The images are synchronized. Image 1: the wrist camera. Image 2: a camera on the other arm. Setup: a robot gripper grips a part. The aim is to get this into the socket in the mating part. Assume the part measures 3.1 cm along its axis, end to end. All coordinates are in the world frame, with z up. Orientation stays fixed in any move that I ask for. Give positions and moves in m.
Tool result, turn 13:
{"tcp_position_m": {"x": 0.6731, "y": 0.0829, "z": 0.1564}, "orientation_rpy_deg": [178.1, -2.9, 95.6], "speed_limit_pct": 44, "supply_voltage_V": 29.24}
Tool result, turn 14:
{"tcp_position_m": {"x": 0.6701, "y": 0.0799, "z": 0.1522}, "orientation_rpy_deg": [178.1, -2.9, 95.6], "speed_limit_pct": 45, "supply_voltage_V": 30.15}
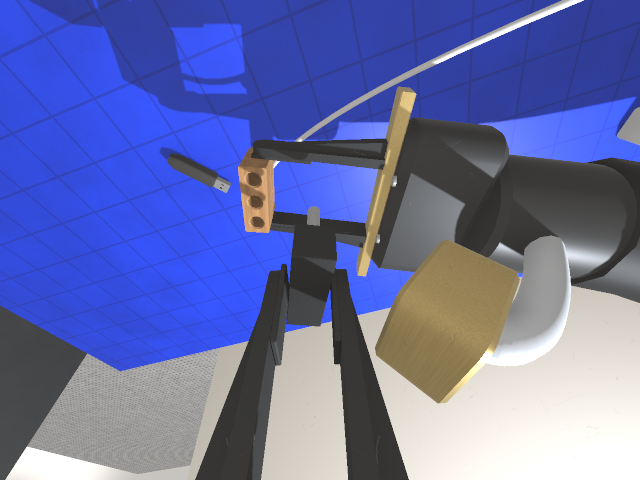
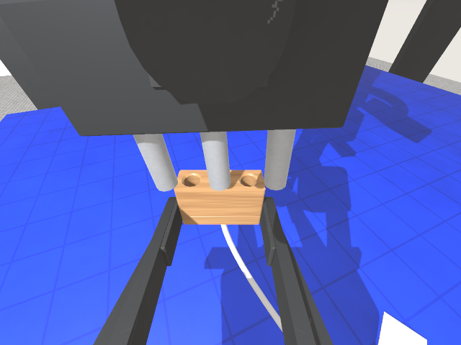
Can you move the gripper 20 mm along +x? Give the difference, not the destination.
{"x": 0.0200, "y": 0.0000, "z": 0.0000}
